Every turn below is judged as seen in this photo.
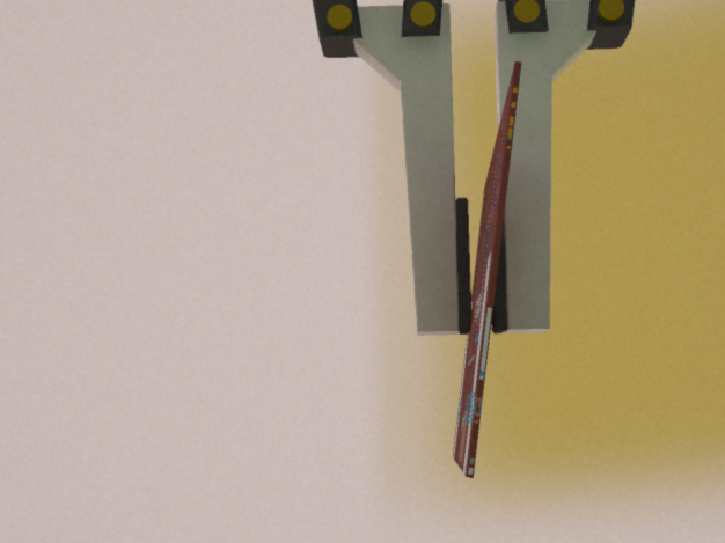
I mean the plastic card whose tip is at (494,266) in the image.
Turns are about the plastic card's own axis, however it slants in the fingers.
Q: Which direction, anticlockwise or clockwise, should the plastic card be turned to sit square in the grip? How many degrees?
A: 8° anticlockwise
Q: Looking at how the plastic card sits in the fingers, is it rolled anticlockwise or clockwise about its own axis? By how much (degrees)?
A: 8° clockwise
